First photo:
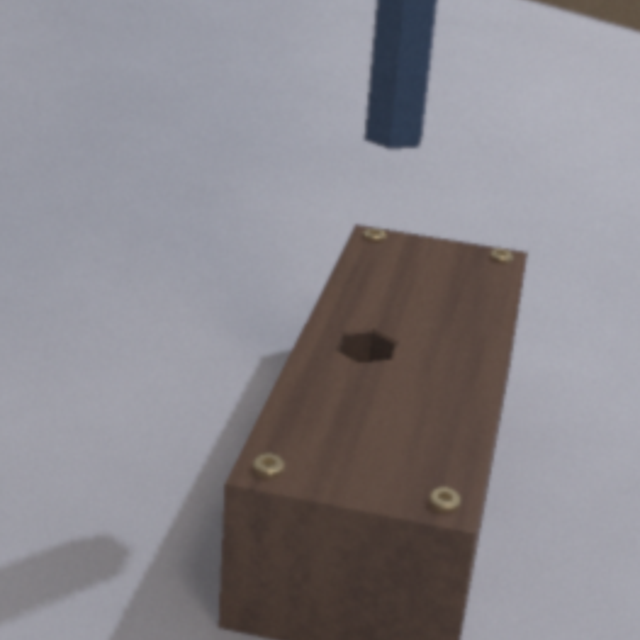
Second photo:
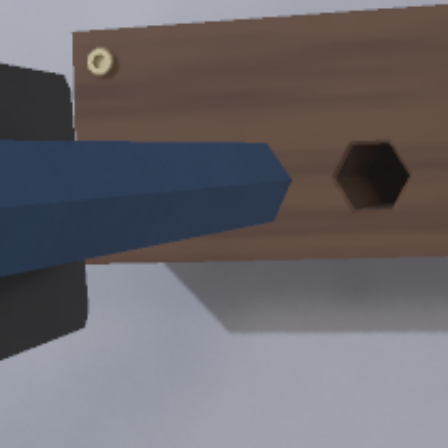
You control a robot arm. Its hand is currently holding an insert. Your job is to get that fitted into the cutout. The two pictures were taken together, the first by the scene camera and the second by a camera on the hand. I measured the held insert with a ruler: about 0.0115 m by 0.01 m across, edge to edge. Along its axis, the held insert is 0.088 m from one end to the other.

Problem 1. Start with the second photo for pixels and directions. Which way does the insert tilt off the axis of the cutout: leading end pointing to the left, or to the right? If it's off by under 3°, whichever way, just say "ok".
ok

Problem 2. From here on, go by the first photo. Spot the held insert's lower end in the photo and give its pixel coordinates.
(393, 138)

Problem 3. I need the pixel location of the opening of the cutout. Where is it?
(365, 345)

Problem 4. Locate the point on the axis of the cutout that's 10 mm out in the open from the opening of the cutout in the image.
(370, 298)

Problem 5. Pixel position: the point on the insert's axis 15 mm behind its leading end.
(401, 58)

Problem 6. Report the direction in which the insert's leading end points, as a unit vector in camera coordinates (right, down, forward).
[-0.08, 0.91, 0.41]

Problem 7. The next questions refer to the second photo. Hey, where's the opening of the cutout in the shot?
(371, 176)

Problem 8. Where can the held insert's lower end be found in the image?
(248, 184)

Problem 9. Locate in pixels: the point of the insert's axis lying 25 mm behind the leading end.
(172, 191)

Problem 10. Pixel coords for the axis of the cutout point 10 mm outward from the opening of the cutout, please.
(356, 178)

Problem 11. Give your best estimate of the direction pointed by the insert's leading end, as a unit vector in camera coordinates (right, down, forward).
[0.24, 0.03, 0.97]

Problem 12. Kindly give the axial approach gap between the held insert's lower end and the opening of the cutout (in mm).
39.3

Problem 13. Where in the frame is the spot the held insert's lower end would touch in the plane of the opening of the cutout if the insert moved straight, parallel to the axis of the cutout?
(329, 176)

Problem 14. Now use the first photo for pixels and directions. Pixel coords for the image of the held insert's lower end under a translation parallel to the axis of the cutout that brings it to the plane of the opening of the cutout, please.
(374, 327)
